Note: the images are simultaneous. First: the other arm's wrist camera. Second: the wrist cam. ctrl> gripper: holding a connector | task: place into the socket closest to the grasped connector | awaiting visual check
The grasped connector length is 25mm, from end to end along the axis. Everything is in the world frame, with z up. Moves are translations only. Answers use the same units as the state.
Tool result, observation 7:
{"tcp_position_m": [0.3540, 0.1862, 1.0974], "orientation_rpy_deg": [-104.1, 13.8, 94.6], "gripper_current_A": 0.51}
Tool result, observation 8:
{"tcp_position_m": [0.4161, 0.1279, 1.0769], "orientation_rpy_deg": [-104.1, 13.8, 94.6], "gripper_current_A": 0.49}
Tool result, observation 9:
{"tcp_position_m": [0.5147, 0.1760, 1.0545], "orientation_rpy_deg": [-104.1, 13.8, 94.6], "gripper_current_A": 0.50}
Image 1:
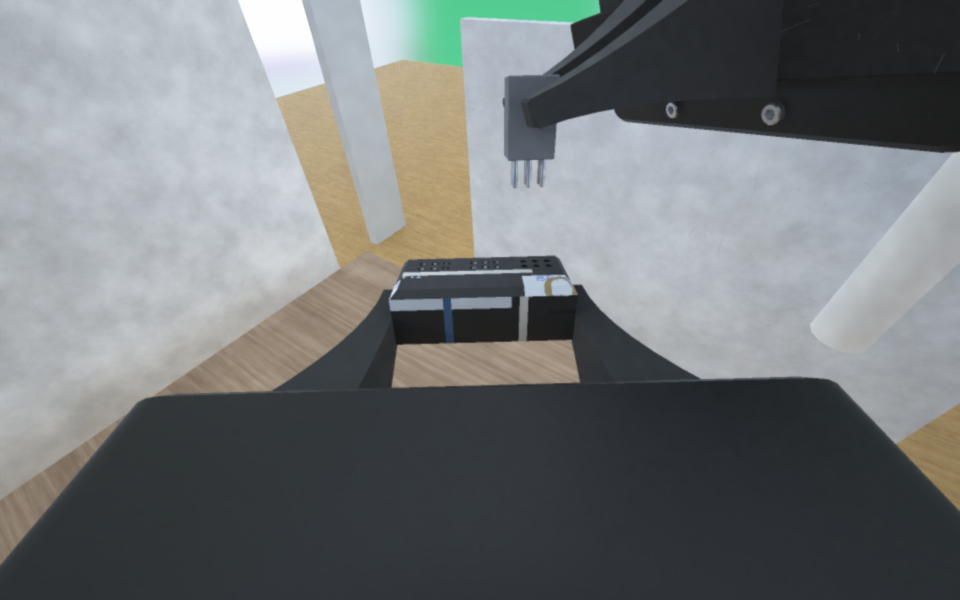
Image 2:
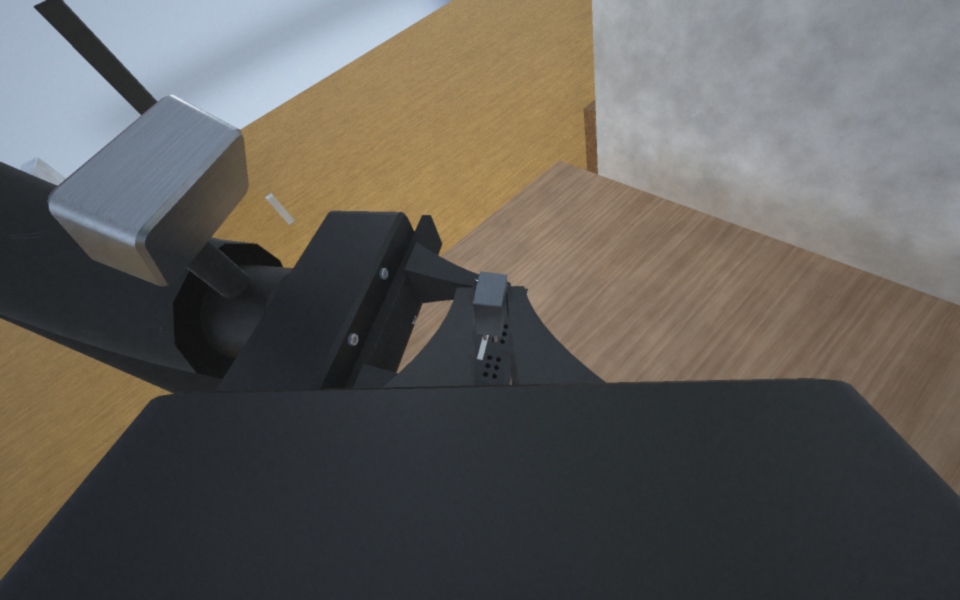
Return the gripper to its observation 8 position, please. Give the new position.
[0.4161, 0.1279, 1.0769]
